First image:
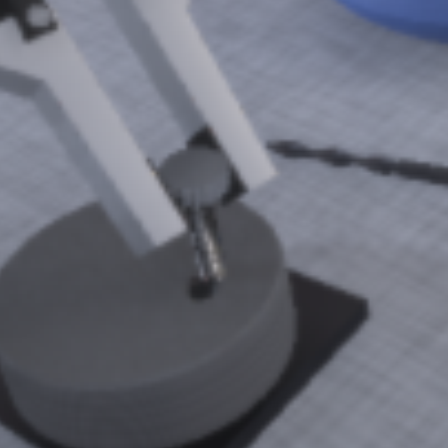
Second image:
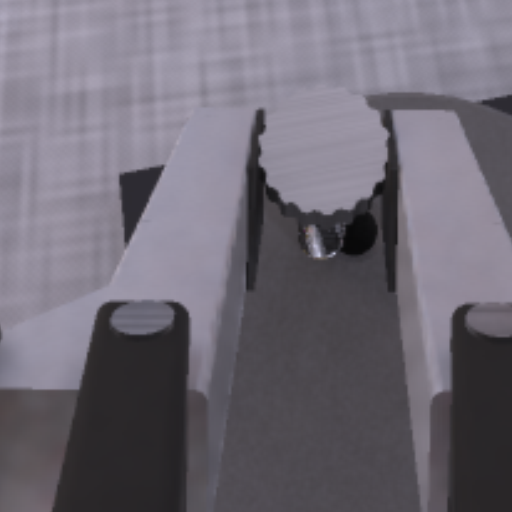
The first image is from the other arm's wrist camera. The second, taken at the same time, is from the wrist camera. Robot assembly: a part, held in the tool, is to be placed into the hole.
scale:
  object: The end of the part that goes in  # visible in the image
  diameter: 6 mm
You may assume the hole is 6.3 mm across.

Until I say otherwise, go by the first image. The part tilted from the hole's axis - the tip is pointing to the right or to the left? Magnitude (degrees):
left, 1.4°

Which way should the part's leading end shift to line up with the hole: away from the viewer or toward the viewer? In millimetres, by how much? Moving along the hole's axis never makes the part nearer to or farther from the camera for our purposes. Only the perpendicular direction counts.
toward, 3.0 mm

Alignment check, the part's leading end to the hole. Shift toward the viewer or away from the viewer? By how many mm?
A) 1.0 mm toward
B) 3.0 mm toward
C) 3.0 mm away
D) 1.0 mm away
B
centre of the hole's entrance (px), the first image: [201, 287]
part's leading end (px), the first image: [213, 273]
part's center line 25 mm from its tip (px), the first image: [195, 185]
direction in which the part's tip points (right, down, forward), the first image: [0.12, 0.79, 0.60]
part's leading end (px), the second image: [320, 236]
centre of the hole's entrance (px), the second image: [353, 228]
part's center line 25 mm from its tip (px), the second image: [323, 163]
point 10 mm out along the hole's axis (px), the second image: [356, 206]
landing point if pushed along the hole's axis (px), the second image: [320, 237]
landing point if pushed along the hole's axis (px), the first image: [213, 274]

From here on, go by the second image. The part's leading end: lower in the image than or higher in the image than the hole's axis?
lower

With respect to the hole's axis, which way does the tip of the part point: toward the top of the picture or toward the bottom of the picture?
down

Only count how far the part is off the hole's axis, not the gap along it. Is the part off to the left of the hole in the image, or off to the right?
It's off to the left.

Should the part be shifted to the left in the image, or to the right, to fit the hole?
It should be shifted to the right.
